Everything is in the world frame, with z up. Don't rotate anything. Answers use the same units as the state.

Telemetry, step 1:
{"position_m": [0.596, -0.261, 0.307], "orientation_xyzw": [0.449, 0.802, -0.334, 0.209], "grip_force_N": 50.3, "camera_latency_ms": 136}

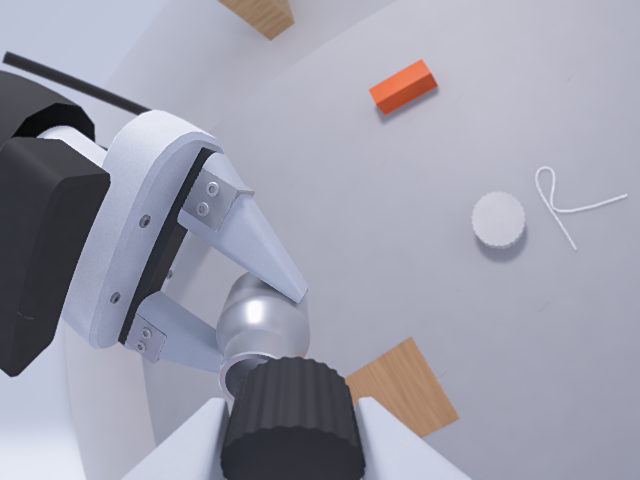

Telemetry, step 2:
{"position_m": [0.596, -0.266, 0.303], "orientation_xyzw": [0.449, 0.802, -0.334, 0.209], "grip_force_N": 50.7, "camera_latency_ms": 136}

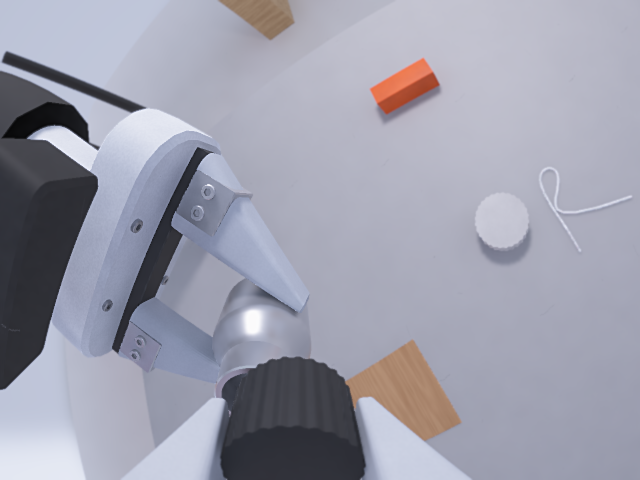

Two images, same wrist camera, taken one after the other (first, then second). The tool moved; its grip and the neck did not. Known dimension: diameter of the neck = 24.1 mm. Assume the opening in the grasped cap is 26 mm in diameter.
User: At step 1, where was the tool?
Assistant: [0.596, -0.261, 0.307]
